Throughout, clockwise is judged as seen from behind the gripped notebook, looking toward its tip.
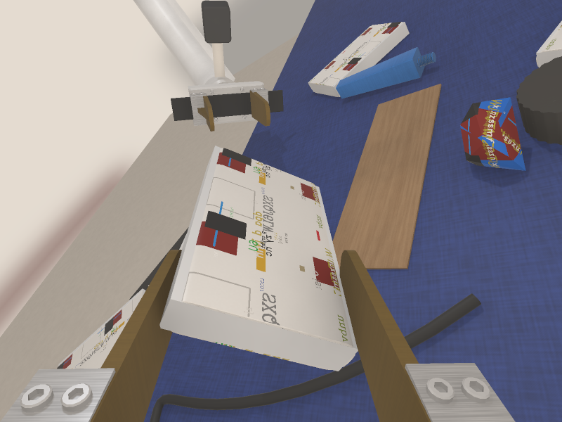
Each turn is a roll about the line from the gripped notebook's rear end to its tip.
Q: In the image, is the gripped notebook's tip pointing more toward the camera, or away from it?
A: Away

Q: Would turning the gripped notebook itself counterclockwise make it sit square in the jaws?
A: Yes
